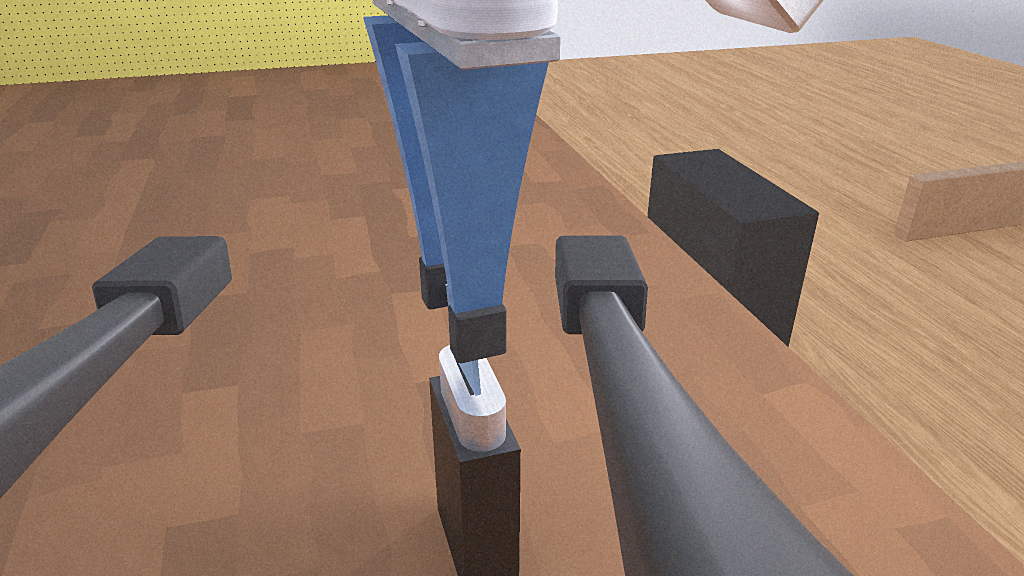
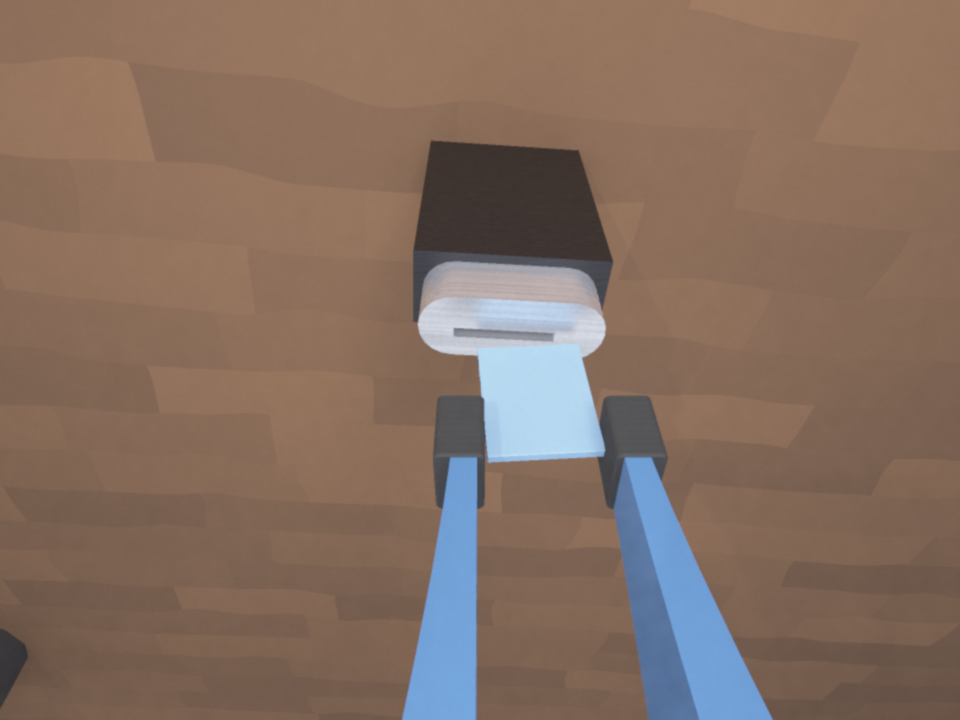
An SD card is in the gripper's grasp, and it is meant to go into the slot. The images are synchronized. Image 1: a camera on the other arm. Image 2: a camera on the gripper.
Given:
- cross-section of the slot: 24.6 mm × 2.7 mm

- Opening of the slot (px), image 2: (503, 334)
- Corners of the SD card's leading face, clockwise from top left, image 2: (477, 347), (577, 343), (577, 349), (477, 354)
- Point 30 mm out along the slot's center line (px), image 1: (462, 304)
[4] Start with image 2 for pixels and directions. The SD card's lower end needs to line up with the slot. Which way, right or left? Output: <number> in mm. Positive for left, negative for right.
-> 5.5
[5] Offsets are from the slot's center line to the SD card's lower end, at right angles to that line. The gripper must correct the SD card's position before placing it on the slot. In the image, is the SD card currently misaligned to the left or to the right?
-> To the right
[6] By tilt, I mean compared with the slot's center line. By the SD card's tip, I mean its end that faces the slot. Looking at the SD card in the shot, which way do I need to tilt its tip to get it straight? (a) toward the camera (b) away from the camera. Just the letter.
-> b
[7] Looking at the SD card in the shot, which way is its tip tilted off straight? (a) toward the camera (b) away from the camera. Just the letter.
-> a
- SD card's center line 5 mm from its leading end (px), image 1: (466, 363)
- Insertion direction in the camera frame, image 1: [0.00, 0.87, 0.50]
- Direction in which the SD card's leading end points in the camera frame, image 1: [0.05, 0.82, 0.58]
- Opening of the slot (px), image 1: (465, 374)
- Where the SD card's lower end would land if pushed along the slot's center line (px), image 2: (526, 337)
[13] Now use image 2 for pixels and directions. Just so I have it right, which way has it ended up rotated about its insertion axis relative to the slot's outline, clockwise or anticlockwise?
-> Anticlockwise
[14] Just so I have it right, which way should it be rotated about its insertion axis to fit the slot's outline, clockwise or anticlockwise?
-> Clockwise
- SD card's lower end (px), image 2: (527, 348)
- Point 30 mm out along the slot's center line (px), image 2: (508, 422)
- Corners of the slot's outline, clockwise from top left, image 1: (453, 356), (460, 355), (477, 394), (470, 395)
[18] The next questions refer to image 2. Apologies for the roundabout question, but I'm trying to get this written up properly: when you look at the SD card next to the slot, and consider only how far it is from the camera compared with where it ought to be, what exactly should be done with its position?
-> Move it closer to the camera
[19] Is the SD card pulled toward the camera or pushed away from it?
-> pushed
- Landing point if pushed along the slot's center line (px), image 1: (467, 383)
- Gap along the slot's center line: 4.3 mm
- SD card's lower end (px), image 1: (467, 374)
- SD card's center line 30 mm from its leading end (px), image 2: (545, 448)
